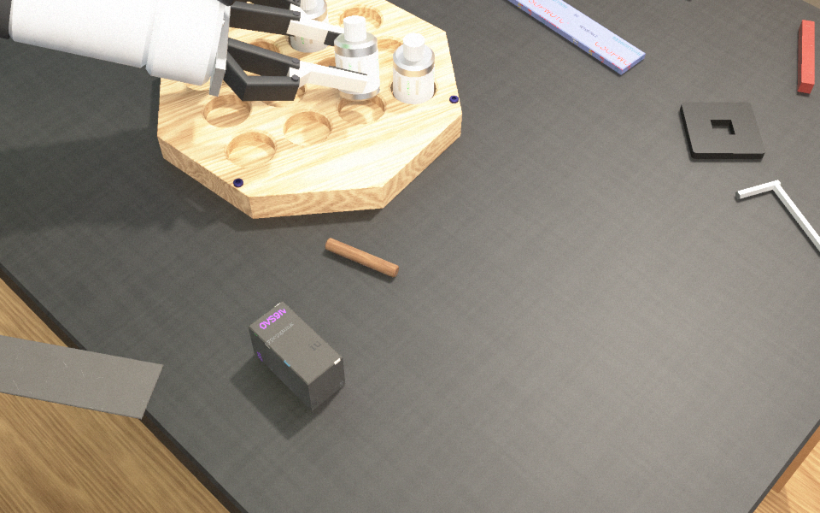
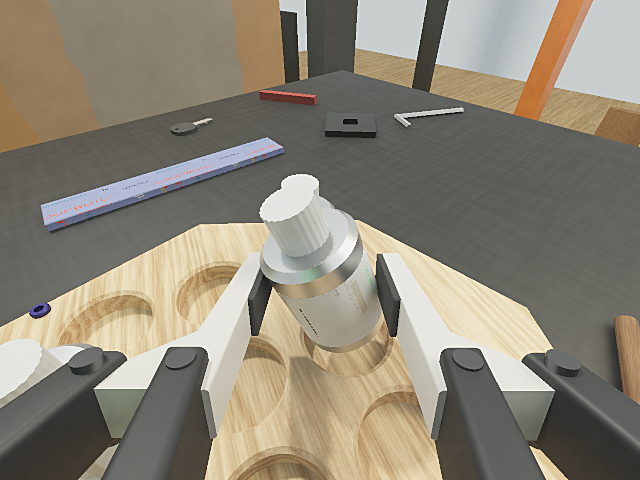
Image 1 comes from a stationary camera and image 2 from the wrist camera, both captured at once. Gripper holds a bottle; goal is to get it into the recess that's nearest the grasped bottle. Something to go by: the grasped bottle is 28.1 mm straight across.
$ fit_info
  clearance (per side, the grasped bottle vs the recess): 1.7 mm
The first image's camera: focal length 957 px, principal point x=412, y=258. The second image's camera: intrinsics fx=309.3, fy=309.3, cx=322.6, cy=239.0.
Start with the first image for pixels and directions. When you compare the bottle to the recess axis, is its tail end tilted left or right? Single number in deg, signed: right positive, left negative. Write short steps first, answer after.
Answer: Lower end at x=359, y=93
50 mm back along its center line: x=354, y=21
If it were straight, that would be at x=356, y=34
The difference has a component of 1.3 px left
At about 1.59 px/mm, that's 1.3 / 1.59 = 0.8 mm
Its tail end leans asin(0.8 / 50) = 1° that way, so its lower end points right
=> -1

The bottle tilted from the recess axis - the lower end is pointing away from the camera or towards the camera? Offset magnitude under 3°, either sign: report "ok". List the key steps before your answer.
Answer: Lower end at x=359, y=93
50 mm back along its center line: x=354, y=21
If it were straight, that would be at x=356, y=34
The difference has a component of 16.9 px away from the camera
At about 1.04 px/mm, that's 16.9 / 1.04 = 16.2 mm
Its tail end leans asin(16.2 / 50) = 19° that way, so its lower end points towards the camera
=> towards

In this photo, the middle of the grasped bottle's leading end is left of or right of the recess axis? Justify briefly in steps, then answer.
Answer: Lower end at x=359, y=93, recess at x=361, y=106
Gap along the axis ≈ 10.9 mm
Pushed straight in, it lands at x=359, y=105
Its miss has a component of 1.5 px left
Scale that way ≈ 1.48 px/mm
Offset = 1.5 / 1.48 = 1.0 mm
=> left
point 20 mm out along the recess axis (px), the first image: x=360, y=84
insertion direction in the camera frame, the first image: [-0.01, 0.60, 0.80]
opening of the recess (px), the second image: x=346, y=331
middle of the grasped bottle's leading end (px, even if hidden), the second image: x=345, y=316
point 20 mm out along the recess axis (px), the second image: x=349, y=297
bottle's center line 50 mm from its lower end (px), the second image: x=287, y=204
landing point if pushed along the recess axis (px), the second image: x=343, y=333
